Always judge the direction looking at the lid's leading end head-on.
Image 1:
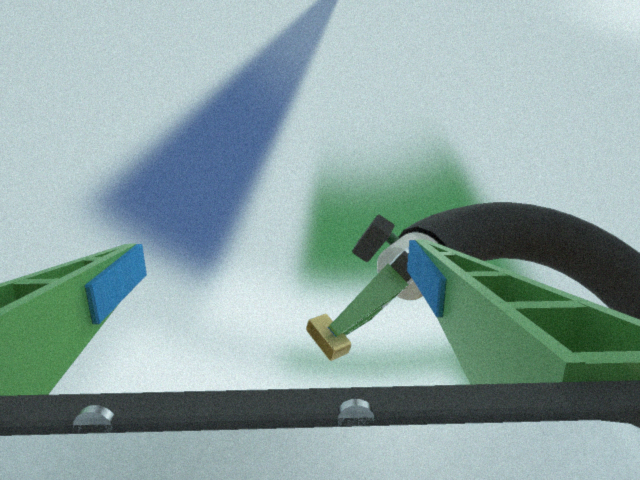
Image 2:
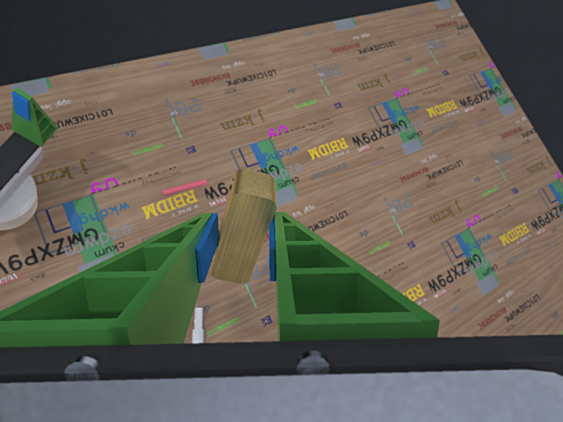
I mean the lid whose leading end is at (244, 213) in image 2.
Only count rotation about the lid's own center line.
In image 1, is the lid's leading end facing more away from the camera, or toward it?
toward
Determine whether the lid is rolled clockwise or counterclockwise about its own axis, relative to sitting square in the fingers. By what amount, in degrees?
counterclockwise, 18 deg
